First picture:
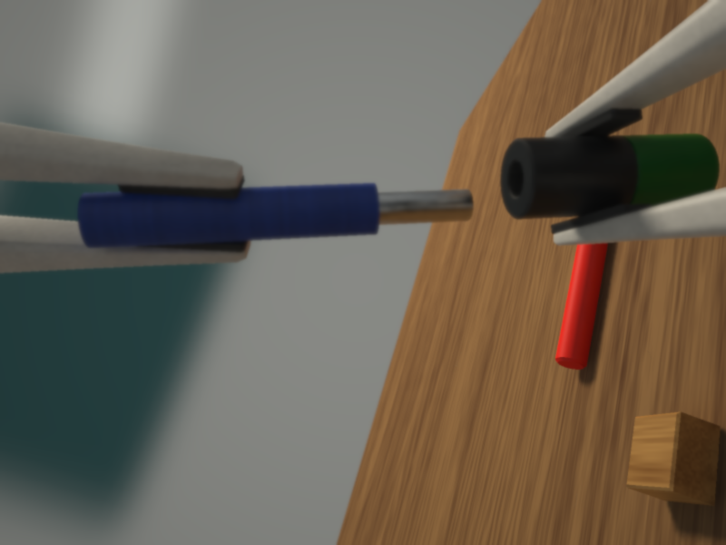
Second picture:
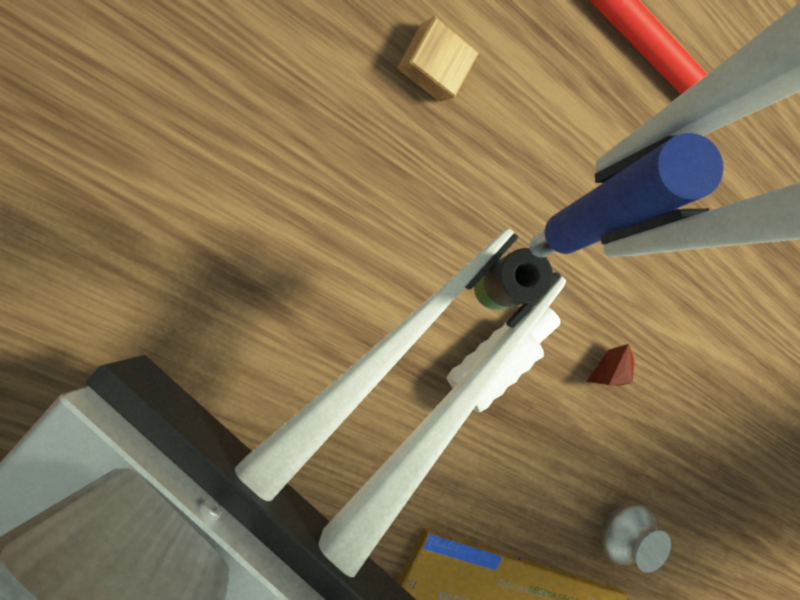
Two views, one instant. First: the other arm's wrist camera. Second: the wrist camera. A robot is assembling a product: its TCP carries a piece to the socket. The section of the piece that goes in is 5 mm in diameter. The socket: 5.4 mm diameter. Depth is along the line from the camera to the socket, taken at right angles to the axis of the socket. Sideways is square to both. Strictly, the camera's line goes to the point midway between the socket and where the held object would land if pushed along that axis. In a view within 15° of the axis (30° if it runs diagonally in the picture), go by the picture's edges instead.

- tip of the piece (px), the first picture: [468, 205]
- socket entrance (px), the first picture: [515, 179]
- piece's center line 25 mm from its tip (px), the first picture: [311, 211]
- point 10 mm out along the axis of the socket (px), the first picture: [451, 181]
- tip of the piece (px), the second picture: [540, 245]
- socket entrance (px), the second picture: [526, 274]
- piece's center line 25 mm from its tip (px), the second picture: [585, 222]
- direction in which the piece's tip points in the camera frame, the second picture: [-0.07, 0.06, 1.00]
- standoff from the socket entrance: 6.0 mm
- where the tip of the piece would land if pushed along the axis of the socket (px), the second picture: [532, 250]
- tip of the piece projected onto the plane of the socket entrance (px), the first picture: [503, 203]

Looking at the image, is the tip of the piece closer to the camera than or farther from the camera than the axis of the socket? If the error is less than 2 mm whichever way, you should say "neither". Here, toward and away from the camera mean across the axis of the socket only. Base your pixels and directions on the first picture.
farther

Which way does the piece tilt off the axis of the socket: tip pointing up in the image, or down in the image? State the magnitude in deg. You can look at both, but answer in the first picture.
0°
